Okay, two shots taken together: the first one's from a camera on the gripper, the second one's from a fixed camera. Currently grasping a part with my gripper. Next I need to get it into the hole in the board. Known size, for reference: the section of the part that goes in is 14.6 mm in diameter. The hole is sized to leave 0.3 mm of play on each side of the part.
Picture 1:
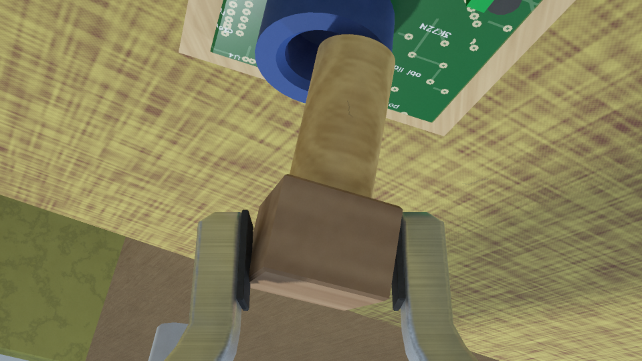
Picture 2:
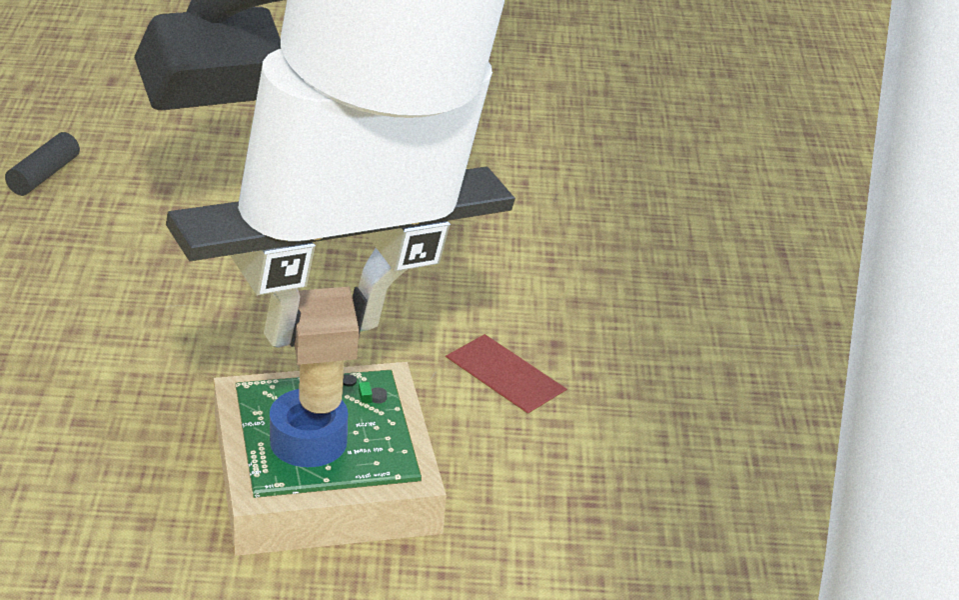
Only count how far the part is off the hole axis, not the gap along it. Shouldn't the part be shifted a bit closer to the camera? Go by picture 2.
Yes

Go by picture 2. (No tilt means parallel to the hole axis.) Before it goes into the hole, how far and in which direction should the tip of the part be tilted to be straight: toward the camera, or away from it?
11° toward the camera

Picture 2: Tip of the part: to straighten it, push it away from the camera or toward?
Toward

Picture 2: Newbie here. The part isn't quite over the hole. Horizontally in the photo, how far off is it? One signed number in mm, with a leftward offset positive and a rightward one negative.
-4 mm

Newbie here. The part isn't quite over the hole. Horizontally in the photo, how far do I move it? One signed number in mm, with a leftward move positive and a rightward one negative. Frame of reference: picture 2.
+4 mm
